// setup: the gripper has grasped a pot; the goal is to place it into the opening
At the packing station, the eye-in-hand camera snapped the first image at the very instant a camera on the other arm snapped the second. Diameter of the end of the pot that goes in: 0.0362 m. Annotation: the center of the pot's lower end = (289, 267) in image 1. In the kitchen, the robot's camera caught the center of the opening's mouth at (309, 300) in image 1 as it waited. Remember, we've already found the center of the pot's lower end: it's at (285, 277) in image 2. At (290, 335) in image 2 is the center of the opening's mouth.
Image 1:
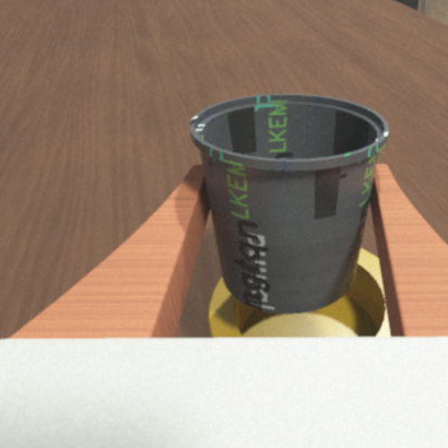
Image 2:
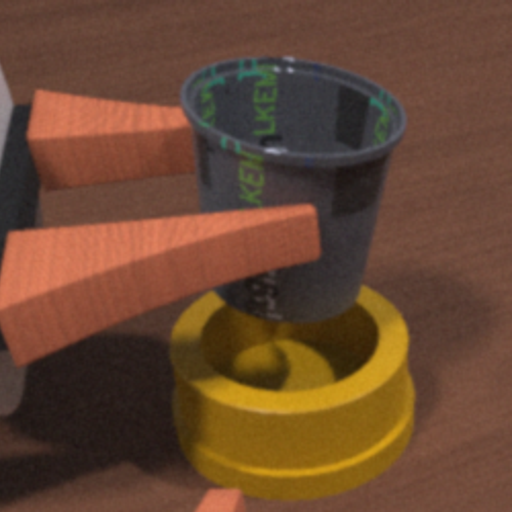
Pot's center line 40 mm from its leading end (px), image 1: (290, 130)
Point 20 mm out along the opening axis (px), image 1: (310, 247)
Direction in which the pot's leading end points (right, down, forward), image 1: [-0.03, 0.91, 0.42]
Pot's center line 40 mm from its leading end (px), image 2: (295, 113)
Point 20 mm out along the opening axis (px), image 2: (284, 263)
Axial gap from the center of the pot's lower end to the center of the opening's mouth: 12.6 mm
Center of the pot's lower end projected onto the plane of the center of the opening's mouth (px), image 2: (288, 322)
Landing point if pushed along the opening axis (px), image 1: (290, 300)

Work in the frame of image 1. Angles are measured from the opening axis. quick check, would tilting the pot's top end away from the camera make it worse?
yes

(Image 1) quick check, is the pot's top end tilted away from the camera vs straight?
yes

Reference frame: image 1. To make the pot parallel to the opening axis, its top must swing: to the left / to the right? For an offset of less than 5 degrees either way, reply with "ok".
ok
